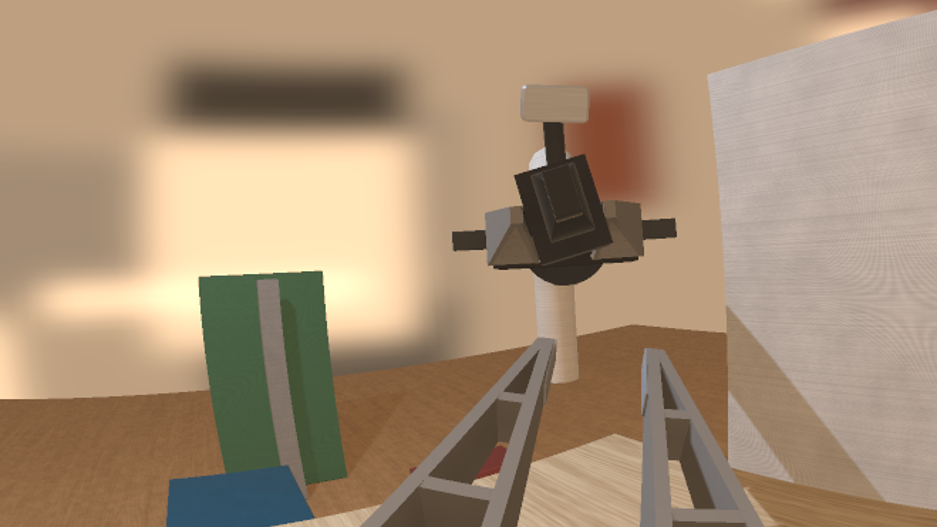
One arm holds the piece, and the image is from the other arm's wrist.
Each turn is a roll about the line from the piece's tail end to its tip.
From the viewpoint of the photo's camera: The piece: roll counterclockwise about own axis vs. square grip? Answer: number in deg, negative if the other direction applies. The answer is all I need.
13.7
